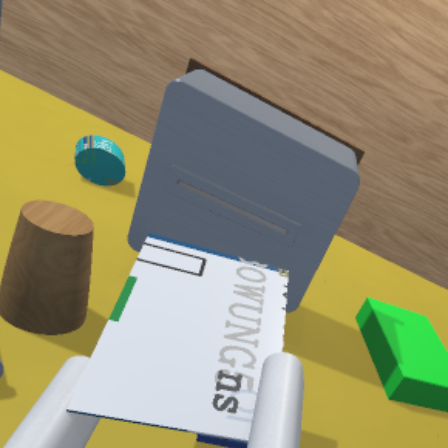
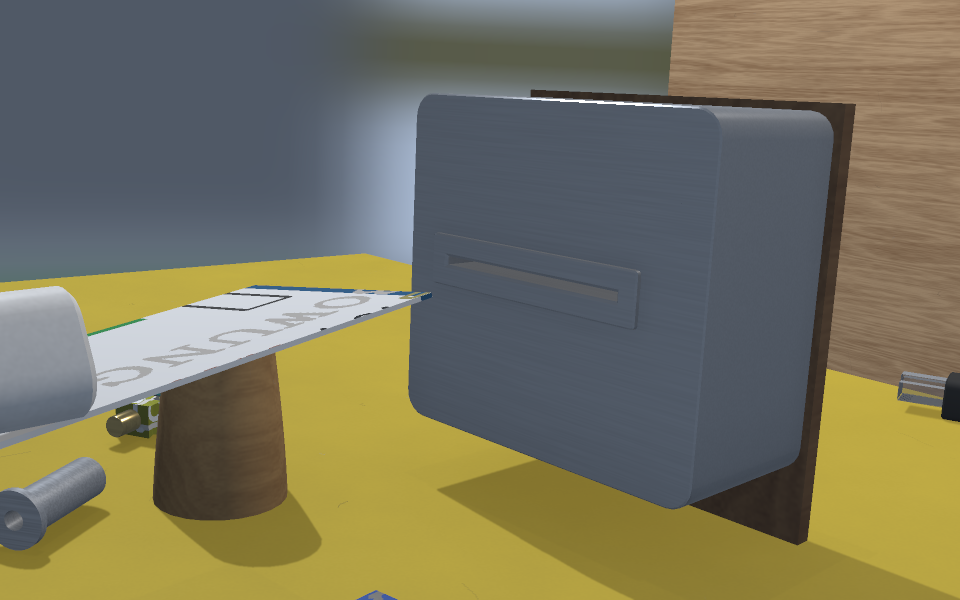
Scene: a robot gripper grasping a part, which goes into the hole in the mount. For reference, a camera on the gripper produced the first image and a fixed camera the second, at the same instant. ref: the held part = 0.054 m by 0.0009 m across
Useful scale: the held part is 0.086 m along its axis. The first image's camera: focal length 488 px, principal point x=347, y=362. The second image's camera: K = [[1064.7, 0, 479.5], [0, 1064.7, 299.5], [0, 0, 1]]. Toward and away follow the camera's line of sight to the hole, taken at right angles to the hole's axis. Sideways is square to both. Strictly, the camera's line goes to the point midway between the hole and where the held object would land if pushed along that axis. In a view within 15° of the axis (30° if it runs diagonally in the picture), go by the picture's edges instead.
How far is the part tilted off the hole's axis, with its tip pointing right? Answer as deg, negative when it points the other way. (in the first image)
-5
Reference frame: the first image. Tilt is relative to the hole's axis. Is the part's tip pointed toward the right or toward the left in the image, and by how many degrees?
Toward the left, 5°
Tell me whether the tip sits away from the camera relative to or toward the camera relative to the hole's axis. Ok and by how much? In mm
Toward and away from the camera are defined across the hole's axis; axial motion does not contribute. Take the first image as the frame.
Toward, 3.1 mm
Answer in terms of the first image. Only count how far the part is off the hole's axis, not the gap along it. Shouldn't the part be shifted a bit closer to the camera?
No
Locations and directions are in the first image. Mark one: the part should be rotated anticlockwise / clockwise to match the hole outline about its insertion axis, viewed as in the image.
clockwise
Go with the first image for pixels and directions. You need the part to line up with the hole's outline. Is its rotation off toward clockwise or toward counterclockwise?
It's off toward counterclockwise.
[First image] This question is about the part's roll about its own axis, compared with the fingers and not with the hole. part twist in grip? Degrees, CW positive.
+20°
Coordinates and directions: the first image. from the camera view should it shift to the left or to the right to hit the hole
to the left
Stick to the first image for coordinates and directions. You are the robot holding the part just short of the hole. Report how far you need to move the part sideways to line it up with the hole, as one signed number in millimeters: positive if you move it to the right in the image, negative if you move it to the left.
-2.8 mm
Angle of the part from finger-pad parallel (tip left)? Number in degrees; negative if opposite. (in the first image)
1
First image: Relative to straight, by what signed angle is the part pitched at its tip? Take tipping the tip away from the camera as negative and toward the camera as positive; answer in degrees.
+7°
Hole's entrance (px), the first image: x=233, y=208
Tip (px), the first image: x=221, y=253
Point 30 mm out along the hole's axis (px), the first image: x=223, y=231
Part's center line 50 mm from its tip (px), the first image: x=199, y=339
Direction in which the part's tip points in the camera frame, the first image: [-0.04, -0.71, 0.71]
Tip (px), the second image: x=336, y=290
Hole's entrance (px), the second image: x=524, y=277
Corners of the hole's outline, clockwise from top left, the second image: x=447, y=256, x=614, y=292, x=614, y=301, x=447, y=264
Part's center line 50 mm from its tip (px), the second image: x=104, y=363
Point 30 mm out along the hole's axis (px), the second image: x=427, y=289
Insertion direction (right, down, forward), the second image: [0.73, -0.10, 0.68]
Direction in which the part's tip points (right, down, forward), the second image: [0.67, -0.25, 0.70]
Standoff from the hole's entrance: 56.5 mm
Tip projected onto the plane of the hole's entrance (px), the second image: x=534, y=267
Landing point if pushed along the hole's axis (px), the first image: x=241, y=205
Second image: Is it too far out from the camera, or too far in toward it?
Too far in toward the camera, 3.6 mm.
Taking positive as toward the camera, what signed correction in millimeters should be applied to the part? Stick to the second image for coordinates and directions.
-3.6 mm
